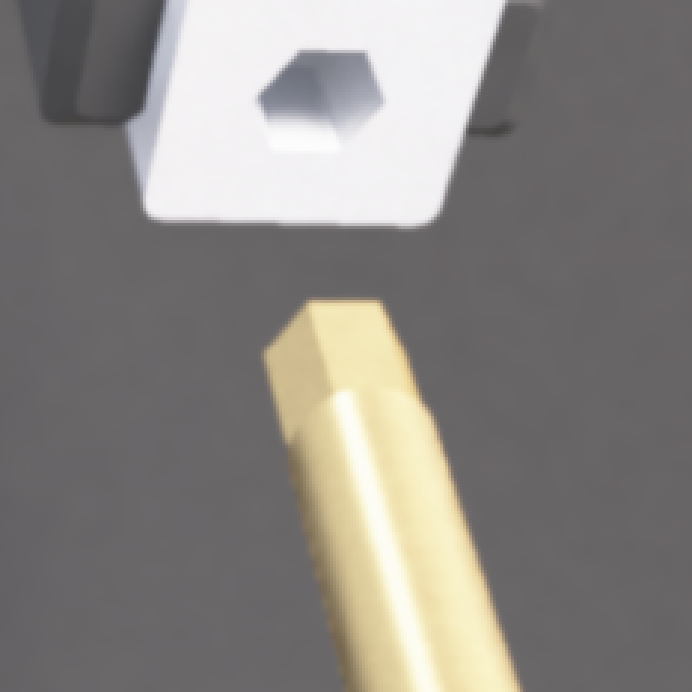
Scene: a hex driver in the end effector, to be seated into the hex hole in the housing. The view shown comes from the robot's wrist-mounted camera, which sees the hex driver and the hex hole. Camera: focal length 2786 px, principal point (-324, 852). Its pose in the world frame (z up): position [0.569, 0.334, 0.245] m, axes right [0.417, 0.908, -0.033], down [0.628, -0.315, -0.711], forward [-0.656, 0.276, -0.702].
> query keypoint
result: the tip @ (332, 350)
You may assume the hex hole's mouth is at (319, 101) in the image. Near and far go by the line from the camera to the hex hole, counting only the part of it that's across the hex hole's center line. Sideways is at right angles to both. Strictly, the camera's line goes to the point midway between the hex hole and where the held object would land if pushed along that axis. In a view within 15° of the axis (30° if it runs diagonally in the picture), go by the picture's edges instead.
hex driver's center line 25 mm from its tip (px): (408, 614)

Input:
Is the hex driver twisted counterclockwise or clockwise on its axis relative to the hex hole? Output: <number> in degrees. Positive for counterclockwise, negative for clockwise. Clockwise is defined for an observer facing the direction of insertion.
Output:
+3

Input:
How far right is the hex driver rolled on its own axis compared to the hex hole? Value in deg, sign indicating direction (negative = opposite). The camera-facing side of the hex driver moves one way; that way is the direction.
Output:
-3
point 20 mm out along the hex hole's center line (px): (381, 294)

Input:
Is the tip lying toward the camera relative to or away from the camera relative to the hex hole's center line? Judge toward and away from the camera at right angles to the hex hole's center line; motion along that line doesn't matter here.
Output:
toward

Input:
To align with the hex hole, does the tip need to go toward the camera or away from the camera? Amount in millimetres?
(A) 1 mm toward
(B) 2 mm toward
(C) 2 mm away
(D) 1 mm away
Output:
C
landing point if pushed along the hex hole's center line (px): (259, 100)

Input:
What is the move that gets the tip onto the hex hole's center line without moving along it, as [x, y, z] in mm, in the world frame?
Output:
[1.5, 3.7, -0.2]
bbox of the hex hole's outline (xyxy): [255, 49, 384, 151]

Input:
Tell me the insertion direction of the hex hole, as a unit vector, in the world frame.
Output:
[-0.92, 0.39, 0.08]
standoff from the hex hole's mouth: 25 mm

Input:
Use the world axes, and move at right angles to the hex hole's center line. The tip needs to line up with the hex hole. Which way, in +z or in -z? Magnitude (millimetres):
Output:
0 mm

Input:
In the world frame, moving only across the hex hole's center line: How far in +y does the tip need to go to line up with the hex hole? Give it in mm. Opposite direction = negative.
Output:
+4

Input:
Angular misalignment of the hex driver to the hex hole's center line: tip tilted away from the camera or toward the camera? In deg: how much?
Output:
away, 7°

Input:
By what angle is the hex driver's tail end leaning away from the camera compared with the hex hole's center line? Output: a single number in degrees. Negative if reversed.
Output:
-7
